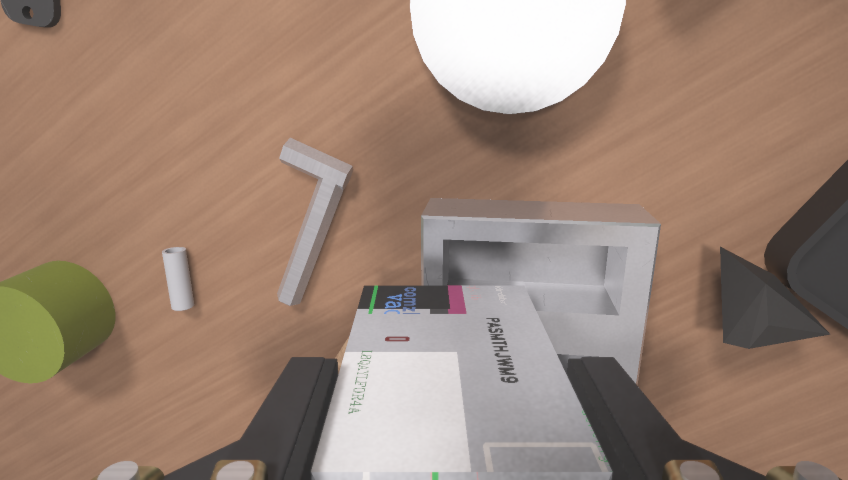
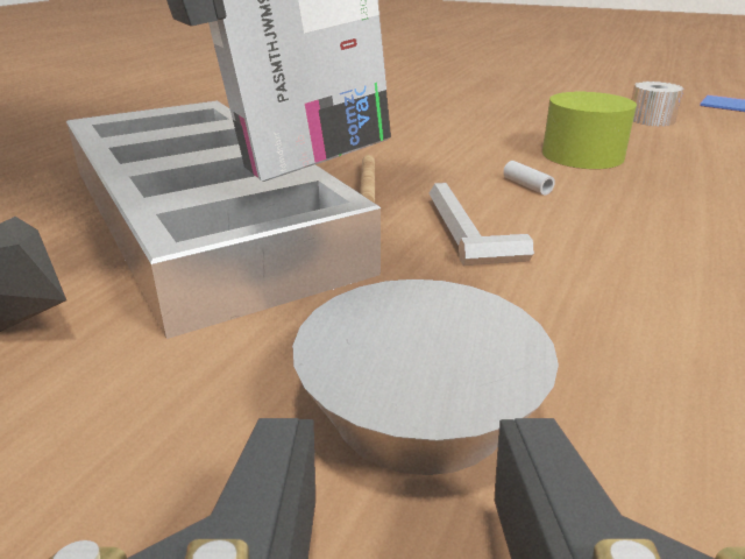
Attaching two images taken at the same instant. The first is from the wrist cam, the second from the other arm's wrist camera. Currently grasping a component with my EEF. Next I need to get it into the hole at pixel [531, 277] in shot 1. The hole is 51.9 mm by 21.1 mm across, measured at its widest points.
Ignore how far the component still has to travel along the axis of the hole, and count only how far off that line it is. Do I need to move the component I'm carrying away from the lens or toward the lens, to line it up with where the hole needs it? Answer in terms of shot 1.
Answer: I need to move it toward the lens.
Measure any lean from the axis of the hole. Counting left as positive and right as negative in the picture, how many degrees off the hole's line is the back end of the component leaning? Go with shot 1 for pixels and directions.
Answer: -8°
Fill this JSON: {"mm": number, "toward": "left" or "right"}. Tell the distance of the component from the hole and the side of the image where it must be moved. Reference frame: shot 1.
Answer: {"mm": 24.6, "toward": "right"}
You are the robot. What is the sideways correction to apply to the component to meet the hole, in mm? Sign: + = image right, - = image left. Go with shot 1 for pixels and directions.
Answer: +24.6 mm
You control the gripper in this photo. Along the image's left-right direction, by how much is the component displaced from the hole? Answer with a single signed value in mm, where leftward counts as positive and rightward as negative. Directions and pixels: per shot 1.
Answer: +24.6 mm
